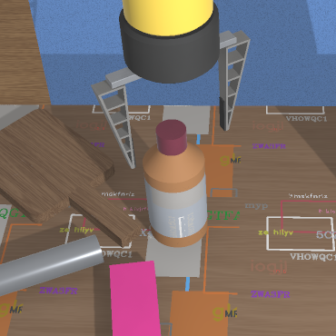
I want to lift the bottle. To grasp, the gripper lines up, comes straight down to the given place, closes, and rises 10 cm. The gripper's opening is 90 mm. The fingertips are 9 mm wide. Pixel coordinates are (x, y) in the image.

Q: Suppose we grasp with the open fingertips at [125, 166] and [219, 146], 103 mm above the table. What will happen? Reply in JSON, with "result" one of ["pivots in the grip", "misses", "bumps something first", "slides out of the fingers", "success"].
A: {"result": "success"}
